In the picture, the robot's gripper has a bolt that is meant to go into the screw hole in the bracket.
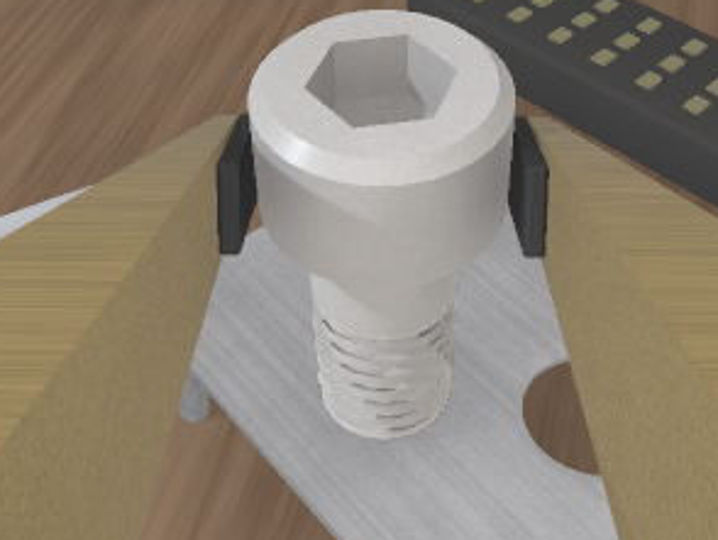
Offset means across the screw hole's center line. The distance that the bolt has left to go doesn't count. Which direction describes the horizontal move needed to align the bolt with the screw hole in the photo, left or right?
Right
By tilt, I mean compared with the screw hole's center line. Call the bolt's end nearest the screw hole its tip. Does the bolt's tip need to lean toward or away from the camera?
It needs to lean toward the camera.
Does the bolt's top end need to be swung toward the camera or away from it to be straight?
The top end needs to be swung away from the camera.
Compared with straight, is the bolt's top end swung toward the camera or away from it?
The top end is swung toward the camera.
